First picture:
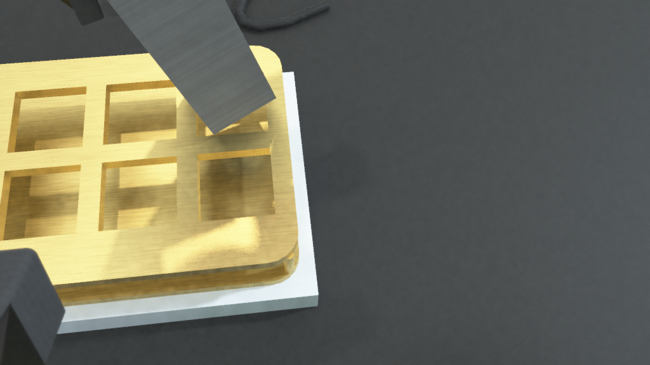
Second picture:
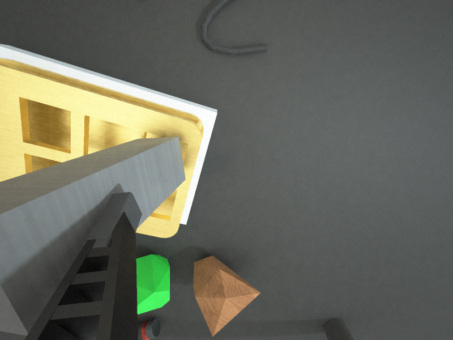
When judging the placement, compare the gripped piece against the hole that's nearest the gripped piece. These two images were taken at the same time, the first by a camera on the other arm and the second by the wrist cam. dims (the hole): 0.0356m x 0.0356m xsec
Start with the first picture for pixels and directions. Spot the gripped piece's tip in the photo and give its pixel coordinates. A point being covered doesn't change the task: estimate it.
[230, 91]

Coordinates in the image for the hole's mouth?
[231, 103]

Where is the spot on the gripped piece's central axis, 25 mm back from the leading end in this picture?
[211, 62]

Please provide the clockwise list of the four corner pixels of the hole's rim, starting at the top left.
[195, 77], [263, 72], [268, 130], [196, 136]

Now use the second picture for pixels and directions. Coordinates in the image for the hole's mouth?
[163, 157]

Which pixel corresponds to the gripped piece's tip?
[162, 159]

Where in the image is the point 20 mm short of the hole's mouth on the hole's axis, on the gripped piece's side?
[156, 166]

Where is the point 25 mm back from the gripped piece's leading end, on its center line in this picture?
[144, 169]

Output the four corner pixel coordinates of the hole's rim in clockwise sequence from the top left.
[144, 131], [188, 143], [179, 180], [138, 170]

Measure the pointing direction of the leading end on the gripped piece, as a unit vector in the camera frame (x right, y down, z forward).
[0.18, -0.33, 0.93]

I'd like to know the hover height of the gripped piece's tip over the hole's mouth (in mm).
8.3

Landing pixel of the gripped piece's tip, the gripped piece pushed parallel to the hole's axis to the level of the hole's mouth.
[164, 155]

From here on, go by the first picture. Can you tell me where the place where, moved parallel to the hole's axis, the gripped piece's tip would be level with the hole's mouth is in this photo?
[232, 100]

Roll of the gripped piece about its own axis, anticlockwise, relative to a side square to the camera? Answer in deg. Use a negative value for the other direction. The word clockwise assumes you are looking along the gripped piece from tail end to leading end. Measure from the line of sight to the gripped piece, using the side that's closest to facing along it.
-2

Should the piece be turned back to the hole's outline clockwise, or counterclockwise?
clockwise

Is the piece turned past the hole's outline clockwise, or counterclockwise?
counterclockwise

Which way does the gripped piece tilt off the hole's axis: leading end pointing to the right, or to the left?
Right

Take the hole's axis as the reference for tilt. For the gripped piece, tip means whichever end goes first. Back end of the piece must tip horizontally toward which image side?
Right

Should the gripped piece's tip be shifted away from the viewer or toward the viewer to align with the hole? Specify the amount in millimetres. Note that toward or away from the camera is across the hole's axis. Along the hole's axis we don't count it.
1.7 mm toward
